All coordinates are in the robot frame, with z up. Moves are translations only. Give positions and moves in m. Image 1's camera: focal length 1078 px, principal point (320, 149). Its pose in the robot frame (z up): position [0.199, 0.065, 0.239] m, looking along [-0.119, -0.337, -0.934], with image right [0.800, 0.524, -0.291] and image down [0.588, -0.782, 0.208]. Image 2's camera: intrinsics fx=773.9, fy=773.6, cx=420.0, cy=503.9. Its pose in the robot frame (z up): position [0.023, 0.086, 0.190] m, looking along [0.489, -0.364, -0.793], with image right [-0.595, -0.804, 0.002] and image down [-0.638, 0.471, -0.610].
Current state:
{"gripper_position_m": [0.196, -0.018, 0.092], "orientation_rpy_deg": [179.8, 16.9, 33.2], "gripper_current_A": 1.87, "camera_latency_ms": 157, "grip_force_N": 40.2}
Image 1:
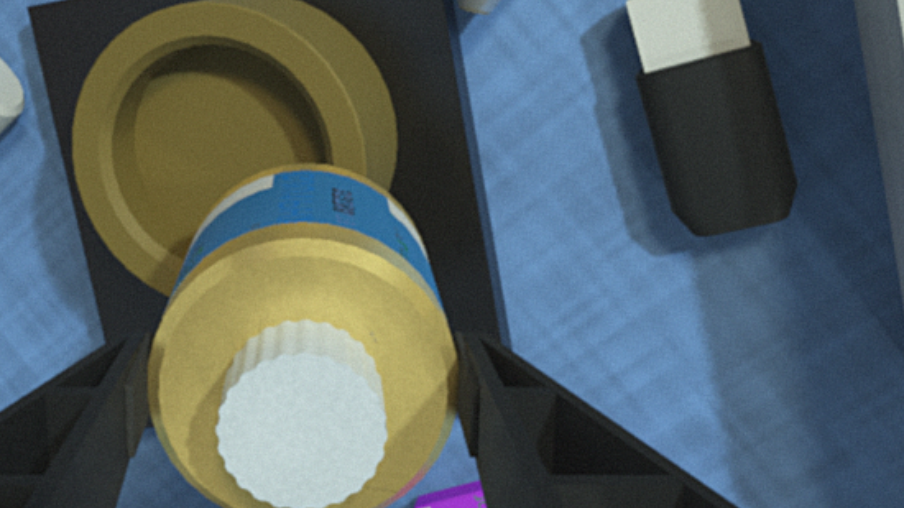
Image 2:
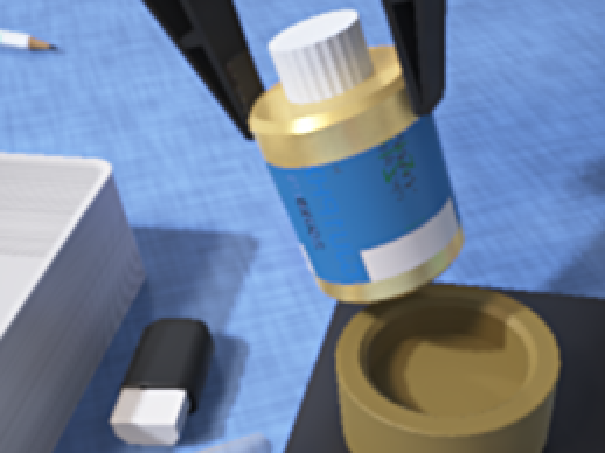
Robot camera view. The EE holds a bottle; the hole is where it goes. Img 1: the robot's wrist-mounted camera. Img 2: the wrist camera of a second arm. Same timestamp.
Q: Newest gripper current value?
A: 1.87 A
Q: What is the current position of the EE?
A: [0.196, -0.018, 0.092]
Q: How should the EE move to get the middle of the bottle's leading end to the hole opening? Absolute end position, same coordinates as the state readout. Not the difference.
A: [0.166, -0.016, 0.079]
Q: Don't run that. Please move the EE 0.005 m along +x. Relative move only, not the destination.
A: [0.005, 0.000, 0.000]
